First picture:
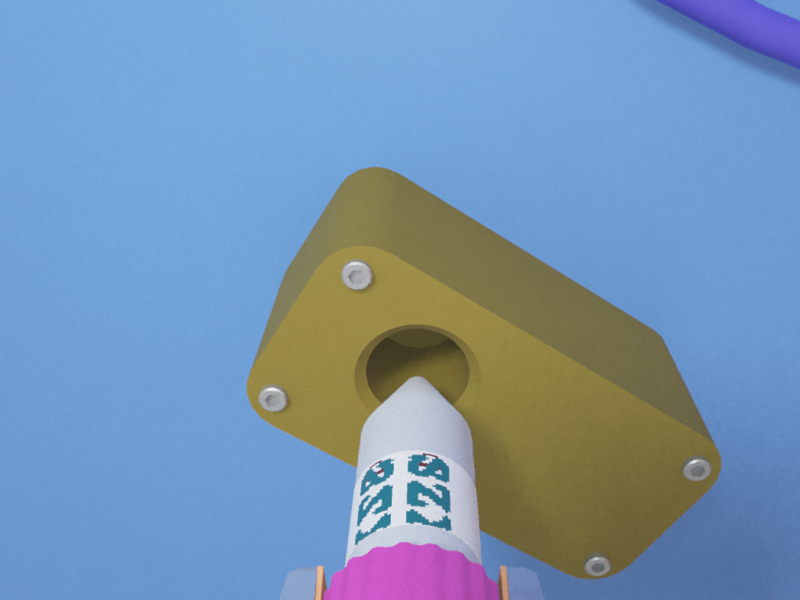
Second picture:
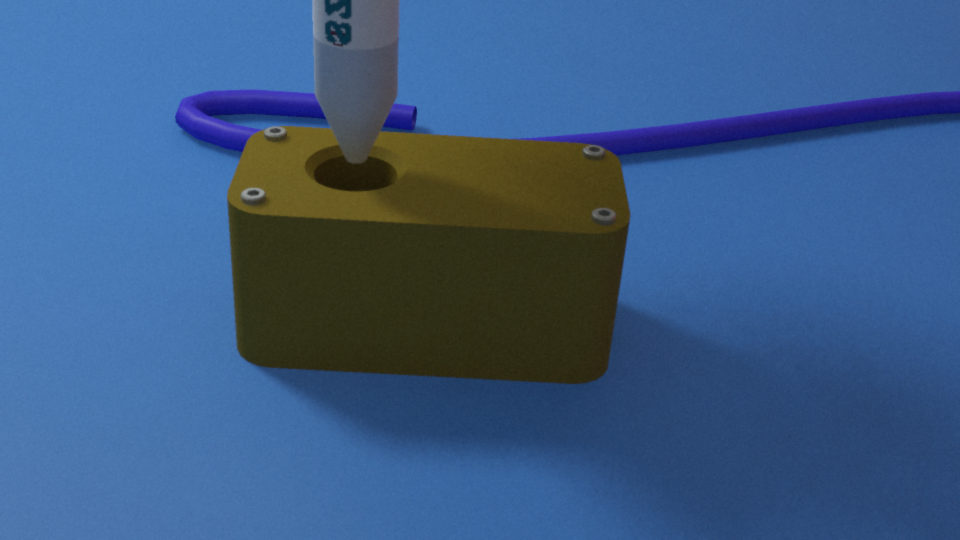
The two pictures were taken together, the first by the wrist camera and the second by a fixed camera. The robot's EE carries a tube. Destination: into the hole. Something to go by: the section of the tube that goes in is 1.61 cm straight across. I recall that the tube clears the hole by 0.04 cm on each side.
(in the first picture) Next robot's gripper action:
It's lined up and straight, so guide it straight in.
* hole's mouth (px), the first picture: (417,379)
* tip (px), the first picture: (417,387)
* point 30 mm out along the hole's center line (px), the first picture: (415,506)
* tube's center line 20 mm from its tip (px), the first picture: (415,467)
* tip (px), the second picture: (356,159)
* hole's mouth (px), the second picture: (355,166)
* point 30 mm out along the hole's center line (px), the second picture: (356,25)
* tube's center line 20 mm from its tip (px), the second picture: (356,66)
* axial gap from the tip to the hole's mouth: 1.9 mm
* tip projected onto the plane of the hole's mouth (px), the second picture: (356,167)
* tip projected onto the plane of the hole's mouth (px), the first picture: (417,380)
